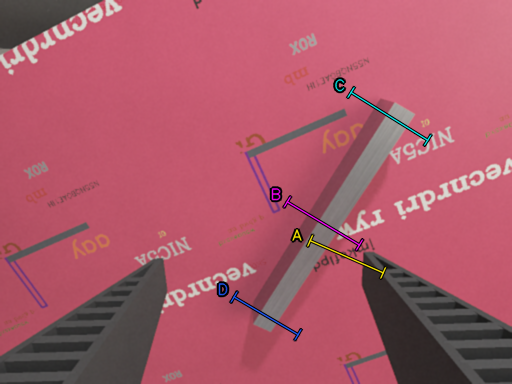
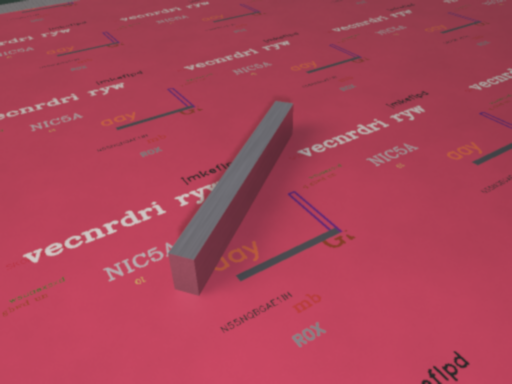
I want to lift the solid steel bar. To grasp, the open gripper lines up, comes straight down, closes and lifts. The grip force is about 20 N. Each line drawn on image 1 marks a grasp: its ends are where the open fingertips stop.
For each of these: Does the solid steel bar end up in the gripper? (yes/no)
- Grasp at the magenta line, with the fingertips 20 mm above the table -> yes
